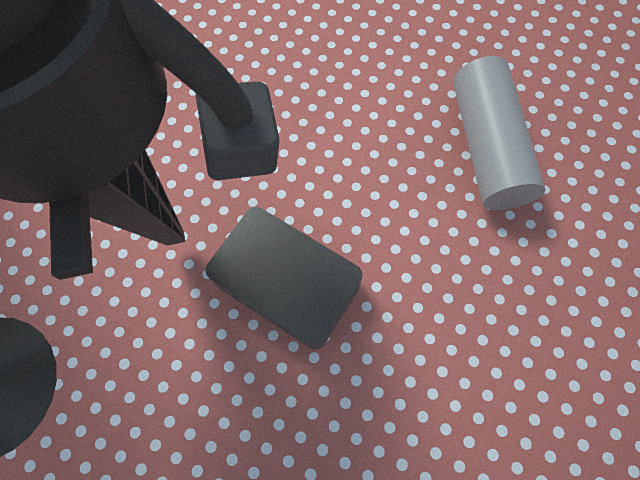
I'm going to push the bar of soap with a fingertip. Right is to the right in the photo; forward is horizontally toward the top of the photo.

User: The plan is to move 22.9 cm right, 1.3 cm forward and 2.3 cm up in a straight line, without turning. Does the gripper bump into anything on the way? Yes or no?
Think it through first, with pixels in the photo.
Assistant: Path of the gripper's tip: [175, 238] to [577, 199]
Height above the table: 1.4 cm to 3.7 cm
After 2.8 cm, a finger hits the bar of soap at [229, 235].
Answer: Yes
